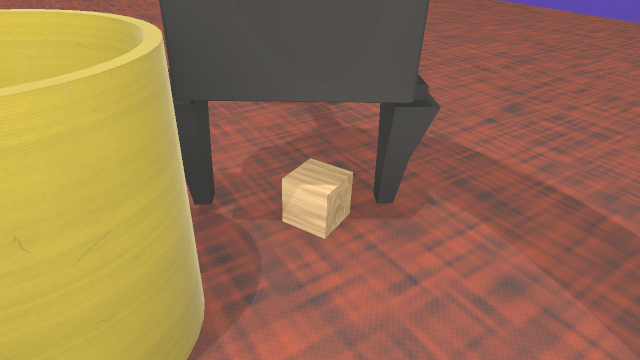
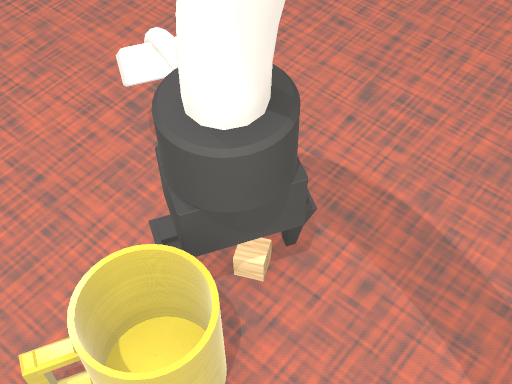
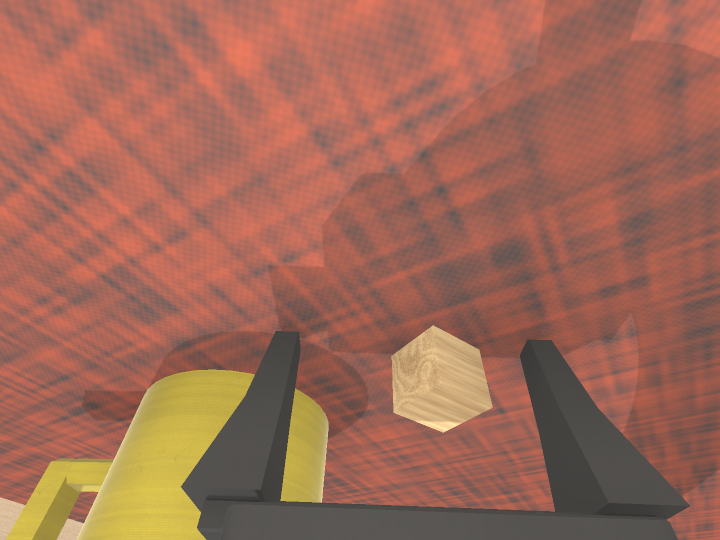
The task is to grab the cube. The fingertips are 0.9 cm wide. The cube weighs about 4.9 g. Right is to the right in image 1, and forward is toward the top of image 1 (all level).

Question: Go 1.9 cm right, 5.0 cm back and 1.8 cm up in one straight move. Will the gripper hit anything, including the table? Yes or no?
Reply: Yes
